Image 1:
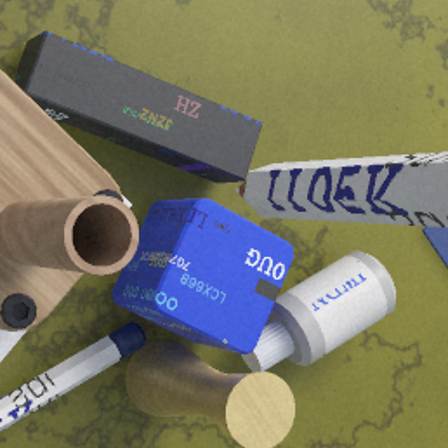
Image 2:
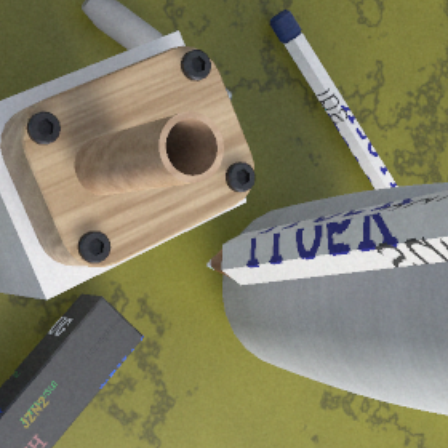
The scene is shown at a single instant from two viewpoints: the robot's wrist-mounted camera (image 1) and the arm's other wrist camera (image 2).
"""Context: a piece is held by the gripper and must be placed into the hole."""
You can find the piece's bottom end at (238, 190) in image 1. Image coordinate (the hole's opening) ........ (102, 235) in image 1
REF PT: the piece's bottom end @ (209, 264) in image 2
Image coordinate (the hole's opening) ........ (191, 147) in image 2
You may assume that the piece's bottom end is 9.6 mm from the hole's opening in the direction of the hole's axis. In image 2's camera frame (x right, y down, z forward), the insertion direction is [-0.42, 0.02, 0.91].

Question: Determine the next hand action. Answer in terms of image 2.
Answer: Swing the piece's back end 5 degrees toward the bottom of the picture, pivoting on its leading end. Shift the piece 19.8 mm toward the top of the picture and 3.4 mm to the far side. Then guide it straight in.
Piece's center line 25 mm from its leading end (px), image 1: (308, 190)
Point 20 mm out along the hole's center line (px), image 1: (150, 236)
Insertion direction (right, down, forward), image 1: [-0.38, 0.03, 0.93]
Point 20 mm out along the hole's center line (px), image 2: (246, 135)
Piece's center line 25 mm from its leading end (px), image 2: (289, 251)
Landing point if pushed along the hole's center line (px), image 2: (184, 263)
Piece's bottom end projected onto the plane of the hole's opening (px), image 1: (212, 192)
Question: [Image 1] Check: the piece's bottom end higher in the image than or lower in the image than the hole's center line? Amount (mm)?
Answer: 6.5 mm higher
